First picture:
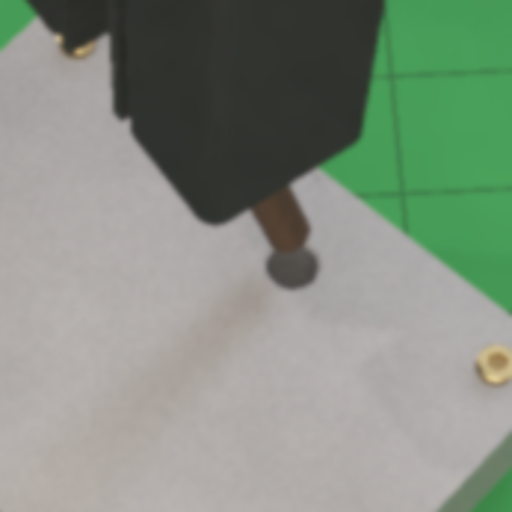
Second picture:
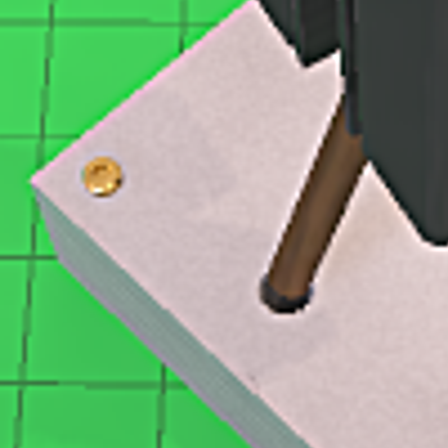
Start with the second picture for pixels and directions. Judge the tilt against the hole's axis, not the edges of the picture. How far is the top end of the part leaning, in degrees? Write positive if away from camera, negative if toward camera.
+2°

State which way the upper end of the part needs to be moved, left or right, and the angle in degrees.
Left, 18 degrees

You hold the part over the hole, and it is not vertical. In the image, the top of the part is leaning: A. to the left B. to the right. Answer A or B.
B

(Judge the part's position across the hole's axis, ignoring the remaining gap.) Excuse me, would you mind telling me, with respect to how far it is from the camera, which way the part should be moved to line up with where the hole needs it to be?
Farther from the camera
